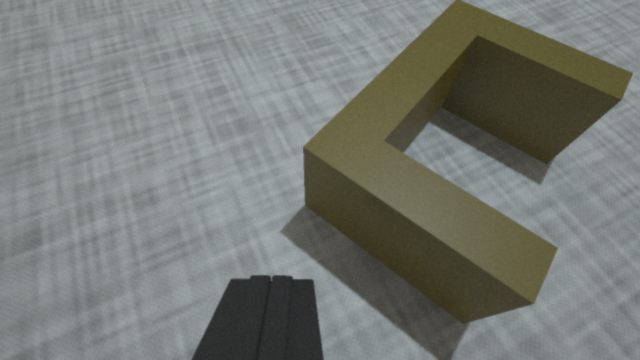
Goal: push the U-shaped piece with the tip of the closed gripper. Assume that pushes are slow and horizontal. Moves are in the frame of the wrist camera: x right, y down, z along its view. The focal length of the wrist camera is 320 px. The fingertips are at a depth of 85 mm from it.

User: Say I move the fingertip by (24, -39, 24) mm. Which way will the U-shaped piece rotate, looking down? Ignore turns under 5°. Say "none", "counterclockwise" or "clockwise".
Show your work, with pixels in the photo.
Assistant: The push goes from (272, 301) to (353, 158).
In the photo, it goes mostly up.
The center of mass is at (439, 131). Projected to the push's height, it's at (431, 147).
The push's line passes left of the center of mass.
Pushing up, left of the center of mass, turns it clockwise.
Answer: clockwise

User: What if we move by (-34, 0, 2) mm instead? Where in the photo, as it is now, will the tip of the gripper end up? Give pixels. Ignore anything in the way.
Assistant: (148, 299)

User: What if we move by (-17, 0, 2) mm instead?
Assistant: (212, 298)

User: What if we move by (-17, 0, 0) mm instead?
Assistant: (208, 301)
